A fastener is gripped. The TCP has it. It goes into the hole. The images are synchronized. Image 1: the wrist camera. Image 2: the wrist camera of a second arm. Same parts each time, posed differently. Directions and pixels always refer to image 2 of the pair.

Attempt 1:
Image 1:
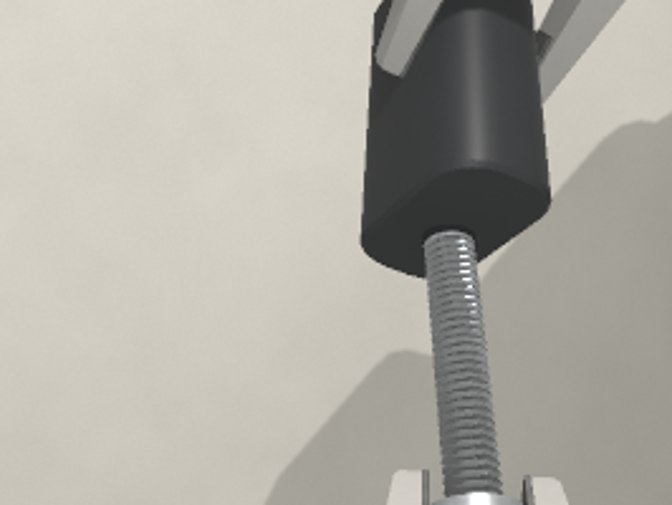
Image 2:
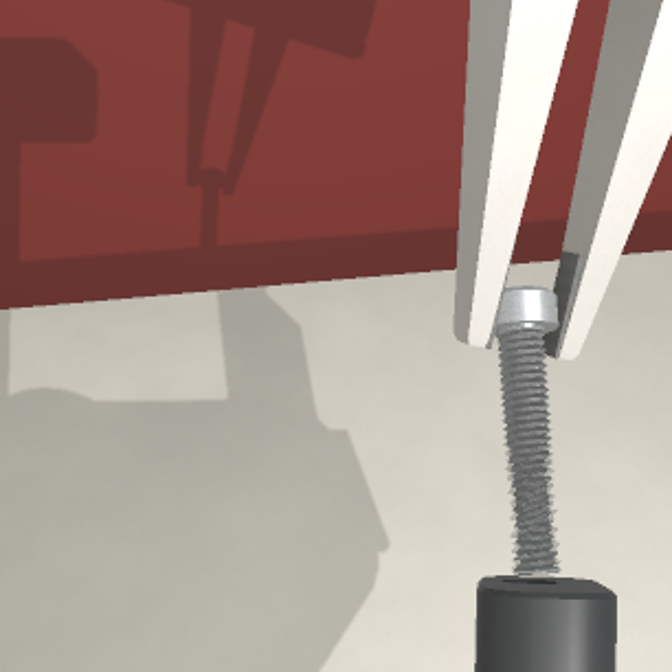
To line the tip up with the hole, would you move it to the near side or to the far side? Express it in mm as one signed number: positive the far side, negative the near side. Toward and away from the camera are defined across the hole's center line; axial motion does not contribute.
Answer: 1.3

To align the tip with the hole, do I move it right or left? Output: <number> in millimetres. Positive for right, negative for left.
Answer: -1.0
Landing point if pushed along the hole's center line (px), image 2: (536, 582)

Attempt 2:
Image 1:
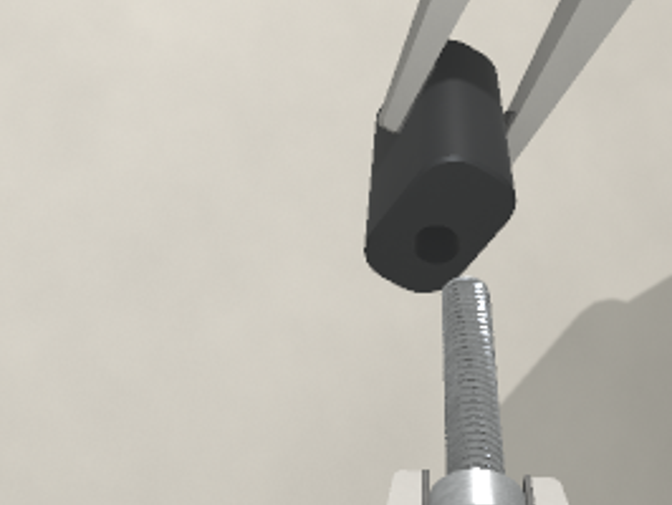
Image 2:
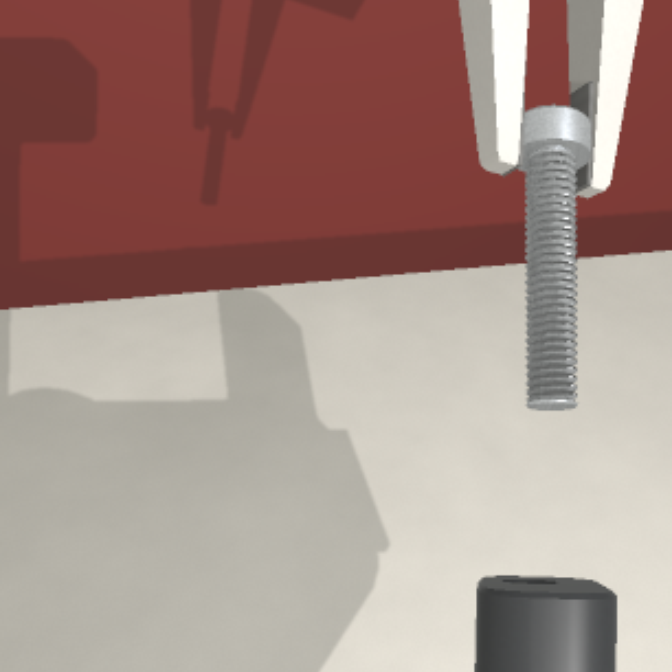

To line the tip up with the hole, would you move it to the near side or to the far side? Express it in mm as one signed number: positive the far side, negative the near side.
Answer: 10.9

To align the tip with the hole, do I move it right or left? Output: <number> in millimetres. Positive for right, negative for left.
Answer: -2.9
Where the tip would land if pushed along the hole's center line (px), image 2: (548, 587)

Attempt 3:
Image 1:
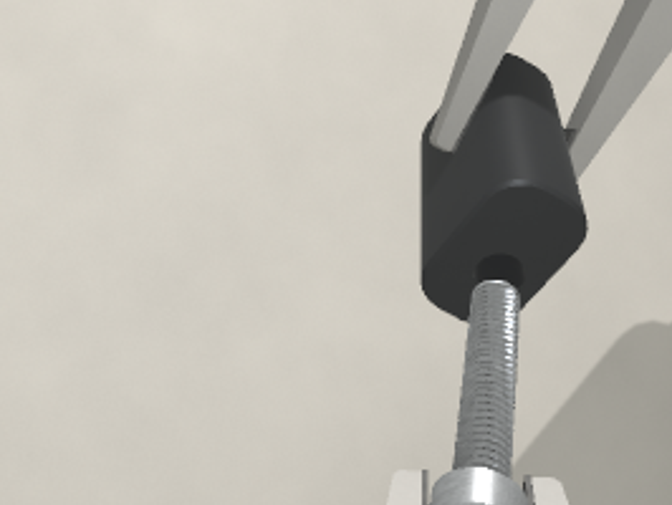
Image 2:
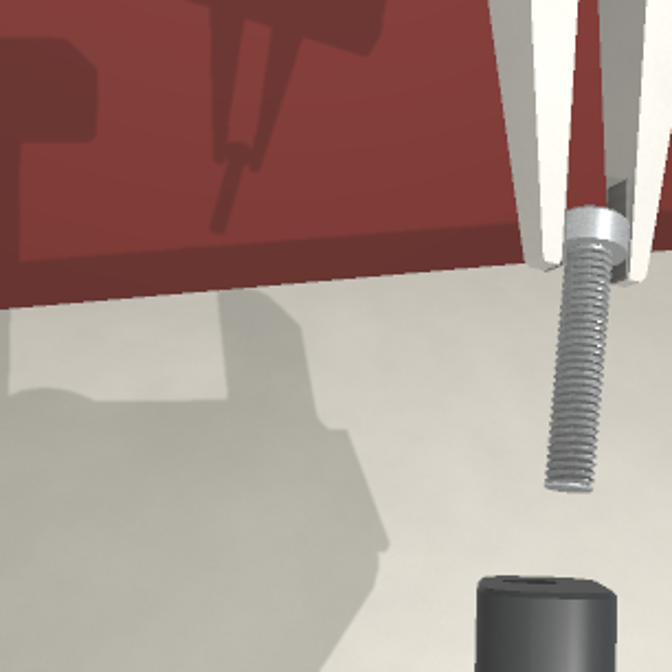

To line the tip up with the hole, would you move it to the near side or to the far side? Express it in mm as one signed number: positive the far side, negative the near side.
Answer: 4.3

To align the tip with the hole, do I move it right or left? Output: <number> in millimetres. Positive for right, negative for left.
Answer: -5.8
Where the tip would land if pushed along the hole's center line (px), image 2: (567, 584)

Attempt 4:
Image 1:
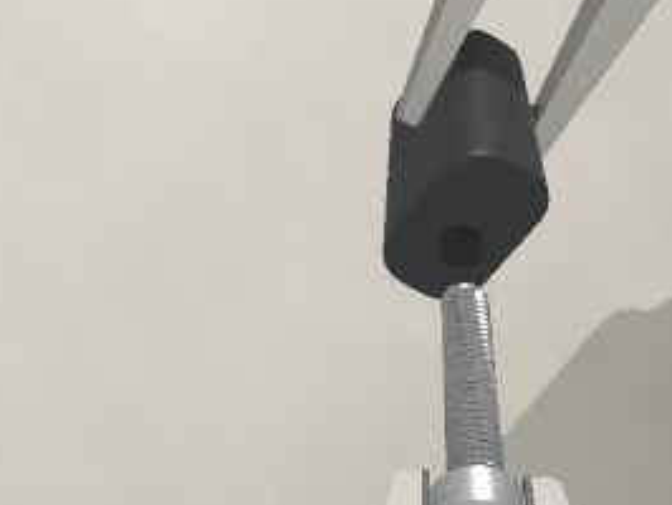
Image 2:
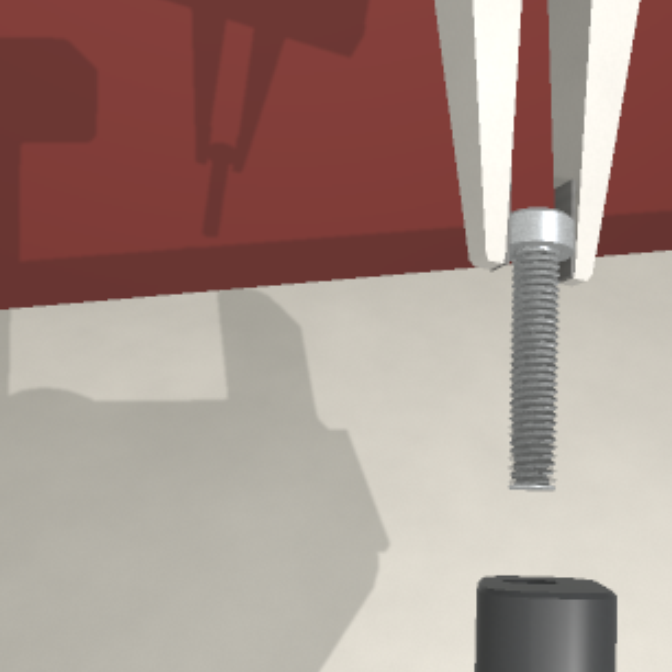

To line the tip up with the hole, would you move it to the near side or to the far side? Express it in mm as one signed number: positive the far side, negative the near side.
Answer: 0.0

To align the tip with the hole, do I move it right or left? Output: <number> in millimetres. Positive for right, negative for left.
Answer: 0.0
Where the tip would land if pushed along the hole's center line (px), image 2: (530, 581)

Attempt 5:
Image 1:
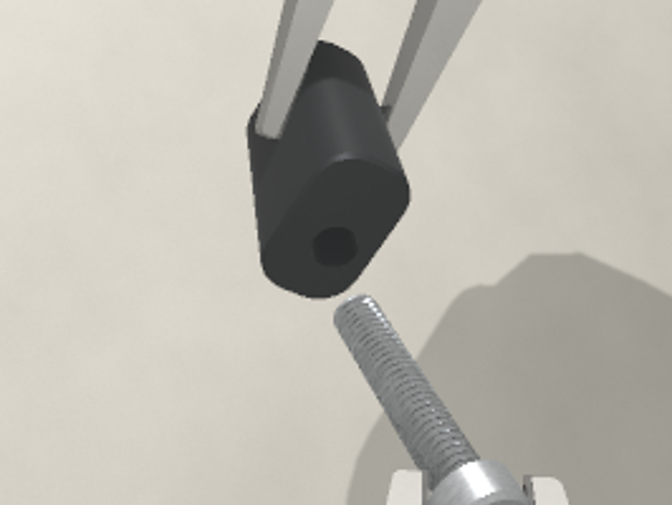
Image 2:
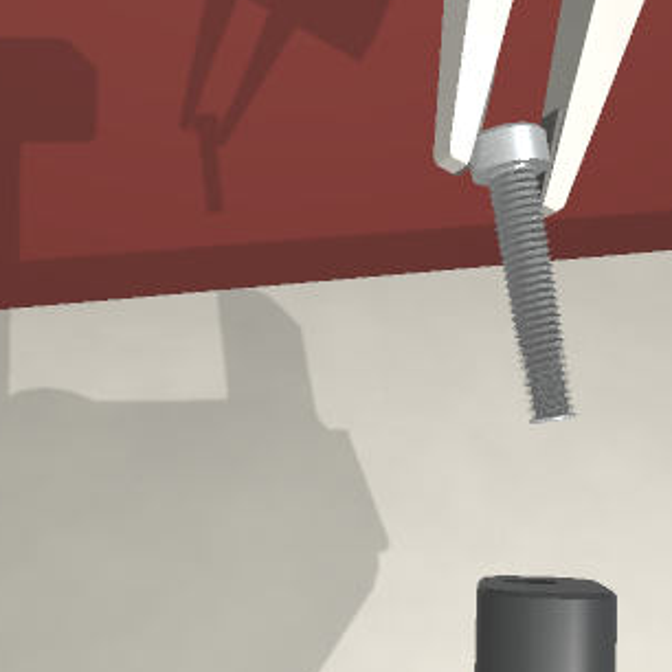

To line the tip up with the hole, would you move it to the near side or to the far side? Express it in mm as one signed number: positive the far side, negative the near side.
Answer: 4.2

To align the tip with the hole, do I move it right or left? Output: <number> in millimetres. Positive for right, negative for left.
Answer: -3.2
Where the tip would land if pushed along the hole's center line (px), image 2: (550, 584)

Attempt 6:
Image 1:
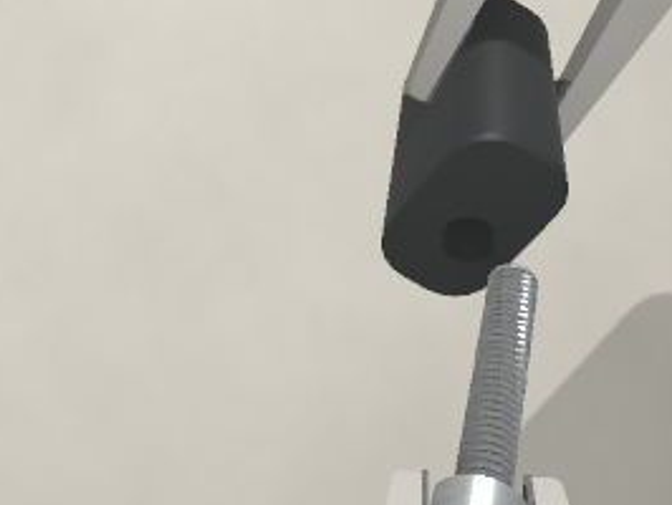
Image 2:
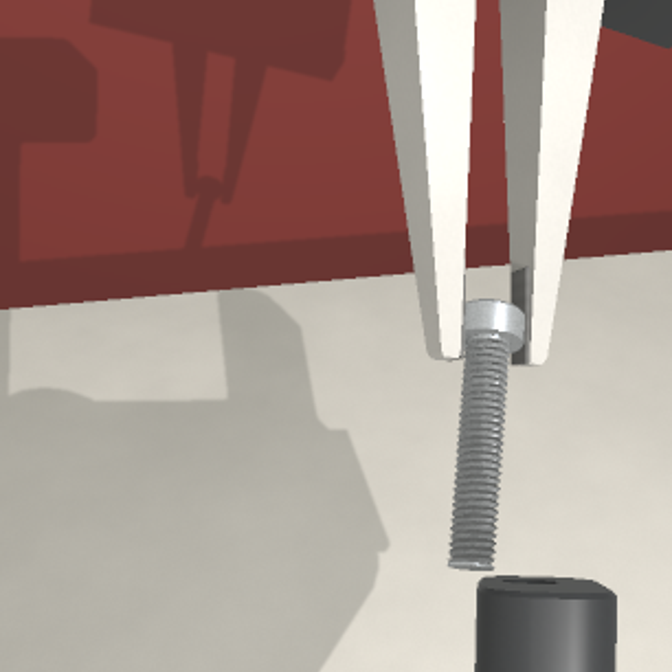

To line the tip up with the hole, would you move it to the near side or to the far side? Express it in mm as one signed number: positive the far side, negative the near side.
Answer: -1.0

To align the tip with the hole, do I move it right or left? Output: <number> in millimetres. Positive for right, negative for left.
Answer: 9.6
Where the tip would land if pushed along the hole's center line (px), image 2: (470, 579)
